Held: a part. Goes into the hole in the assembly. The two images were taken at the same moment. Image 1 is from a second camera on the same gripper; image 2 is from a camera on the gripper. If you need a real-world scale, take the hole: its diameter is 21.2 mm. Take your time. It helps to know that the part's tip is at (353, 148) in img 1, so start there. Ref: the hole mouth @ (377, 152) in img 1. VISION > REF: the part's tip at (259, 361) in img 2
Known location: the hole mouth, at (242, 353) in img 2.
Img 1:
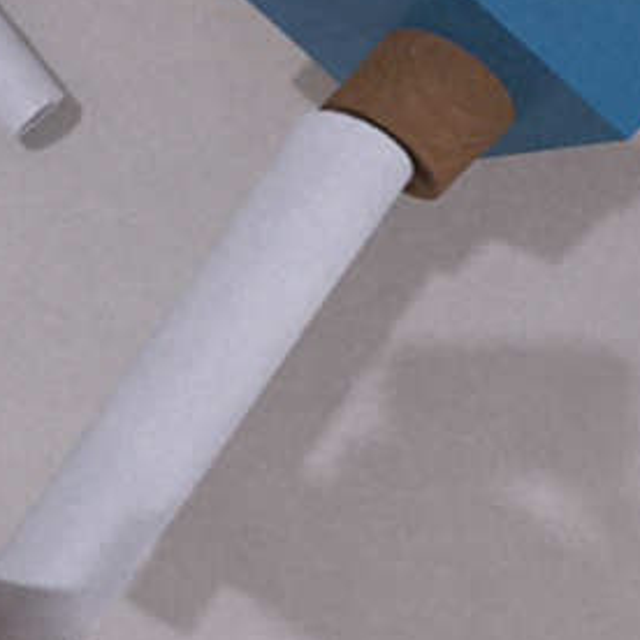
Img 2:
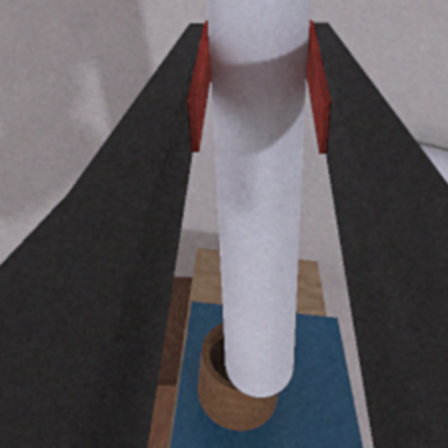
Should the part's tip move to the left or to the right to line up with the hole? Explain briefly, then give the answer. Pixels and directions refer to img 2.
Tip at (259, 361), hole at (242, 353)
Gap along the axis ≈ 3.9 mm
Pushed straight in, it lands at (257, 371)
Its miss has a component of 17.9 px to the right
Scale that way ≈ 3.24 px/mm
Offset = 17.9 / 3.24 = 5.5 mm
So: Left

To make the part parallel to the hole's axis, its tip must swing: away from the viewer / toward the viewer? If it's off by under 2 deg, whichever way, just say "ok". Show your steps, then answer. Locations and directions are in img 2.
If it were straight, the part would be seen about 42° from end-on
It's seen about 32° from end-on
Its back end leans 42 - 32 = 10° toward the viewer, so its tip points away from the viewer
So: Toward

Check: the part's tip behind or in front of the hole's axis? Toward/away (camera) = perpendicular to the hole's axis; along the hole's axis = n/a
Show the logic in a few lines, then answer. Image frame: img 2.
Img 2: tip at (259, 361), hole at (242, 353)
Img 1: tip at (353, 148), hole at (377, 152)
Let g be the gap along the axis, d the offset away from img 2's camera, and s the offset to the right in img 2
s ≈ 5.5 mm
In img 2 it looks -1.4 mm out along the axis: 0.67 g + 0.74 d - 0.02 s = -1.4
In img 1 it looks 1.8 mm out along the axis: 0.96 g + 0.27 d - 0.1 s = 1.8
Solving: g = 3.9 mm, d = -5.3 mm
So: In front
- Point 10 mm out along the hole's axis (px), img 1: (336, 194)
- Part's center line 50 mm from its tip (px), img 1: (187, 387)
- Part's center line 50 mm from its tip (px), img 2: (259, 244)
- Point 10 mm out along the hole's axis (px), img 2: (245, 328)
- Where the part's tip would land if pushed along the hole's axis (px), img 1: (370, 130)

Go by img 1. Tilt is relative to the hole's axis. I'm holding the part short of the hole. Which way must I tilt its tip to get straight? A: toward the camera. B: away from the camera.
A

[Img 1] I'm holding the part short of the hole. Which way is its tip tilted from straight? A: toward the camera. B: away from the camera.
B
